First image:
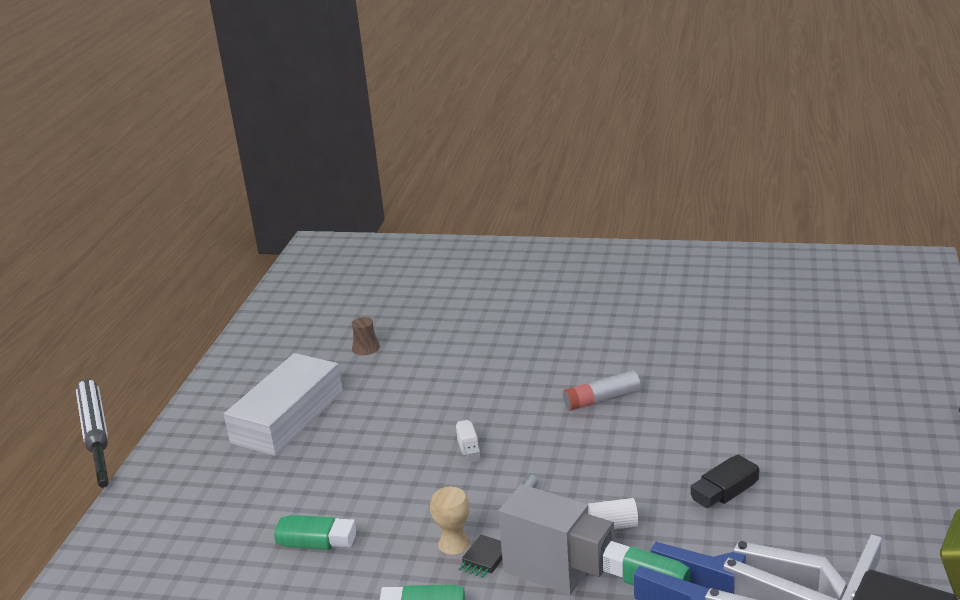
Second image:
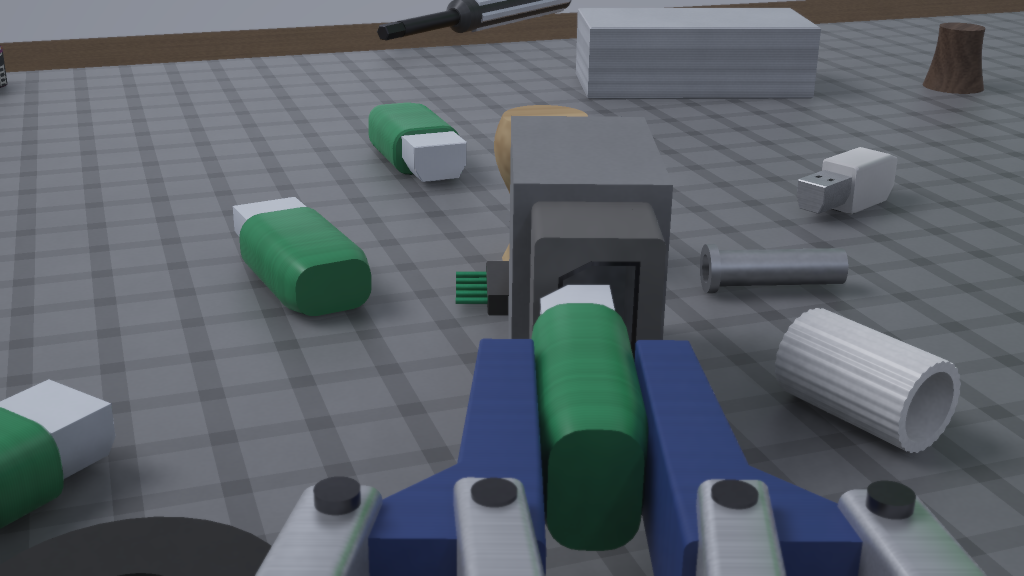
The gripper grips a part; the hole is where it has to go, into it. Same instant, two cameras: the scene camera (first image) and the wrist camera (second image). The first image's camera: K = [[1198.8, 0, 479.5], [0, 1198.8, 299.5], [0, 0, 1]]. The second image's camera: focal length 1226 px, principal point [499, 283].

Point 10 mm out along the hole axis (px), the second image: [602, 342]
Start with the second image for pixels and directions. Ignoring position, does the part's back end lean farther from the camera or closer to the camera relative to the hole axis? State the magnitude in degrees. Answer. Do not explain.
0°
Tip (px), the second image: [573, 330]
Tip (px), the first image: [607, 557]
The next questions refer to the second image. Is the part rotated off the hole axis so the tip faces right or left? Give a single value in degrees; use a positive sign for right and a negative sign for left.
0
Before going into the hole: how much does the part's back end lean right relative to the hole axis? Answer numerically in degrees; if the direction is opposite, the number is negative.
0
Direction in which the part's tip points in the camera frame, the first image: [-0.85, -0.19, 0.48]
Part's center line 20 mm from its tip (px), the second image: [581, 394]
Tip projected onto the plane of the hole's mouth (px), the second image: [572, 324]
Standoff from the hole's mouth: 2 mm
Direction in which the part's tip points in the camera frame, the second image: [0.00, -0.38, 0.92]
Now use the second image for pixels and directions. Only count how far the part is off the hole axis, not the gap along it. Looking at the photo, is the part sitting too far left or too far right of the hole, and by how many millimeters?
Too far left, 4 mm
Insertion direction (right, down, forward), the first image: [-0.85, -0.19, 0.48]
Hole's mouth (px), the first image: [606, 549]
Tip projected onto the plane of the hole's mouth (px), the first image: [603, 556]
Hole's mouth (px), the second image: [597, 313]
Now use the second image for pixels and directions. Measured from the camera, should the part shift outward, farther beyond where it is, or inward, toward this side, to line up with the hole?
Inward
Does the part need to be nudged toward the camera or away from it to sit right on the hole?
Toward it
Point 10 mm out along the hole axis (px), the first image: [624, 555]
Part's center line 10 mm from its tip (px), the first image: [624, 563]
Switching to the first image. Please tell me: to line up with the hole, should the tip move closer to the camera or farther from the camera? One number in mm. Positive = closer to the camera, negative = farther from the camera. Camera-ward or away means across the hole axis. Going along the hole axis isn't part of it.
-1
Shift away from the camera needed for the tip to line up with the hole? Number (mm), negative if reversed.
1
